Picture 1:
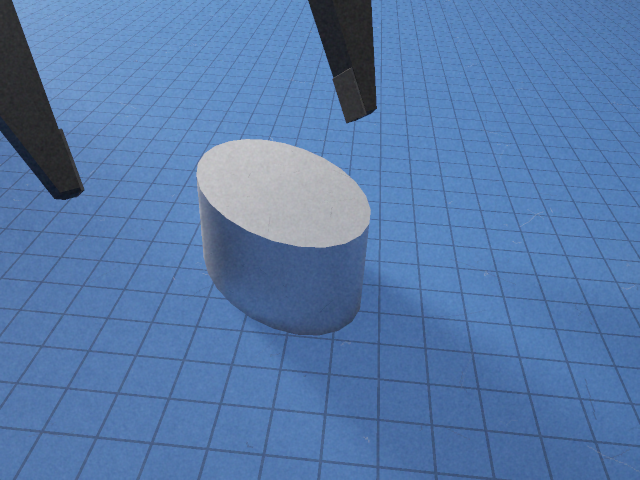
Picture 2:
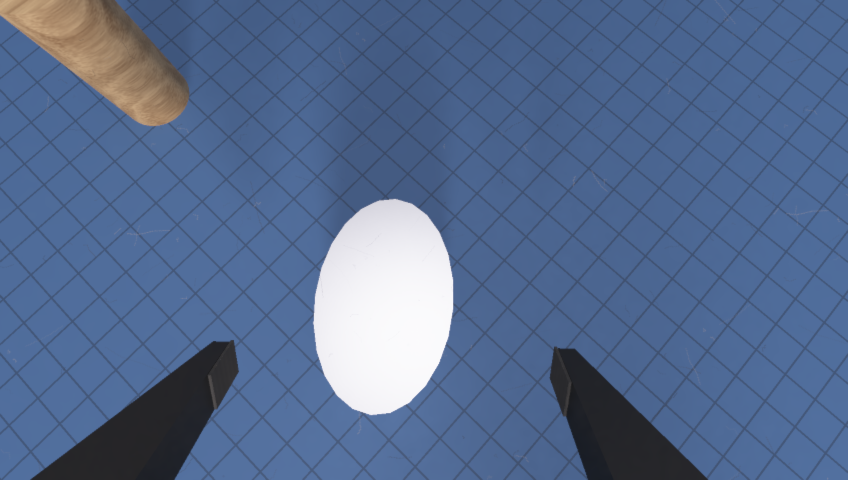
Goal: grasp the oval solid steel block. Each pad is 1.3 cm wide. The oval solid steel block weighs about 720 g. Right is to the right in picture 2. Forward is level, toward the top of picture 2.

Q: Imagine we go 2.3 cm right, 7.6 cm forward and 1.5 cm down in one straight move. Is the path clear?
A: Yes
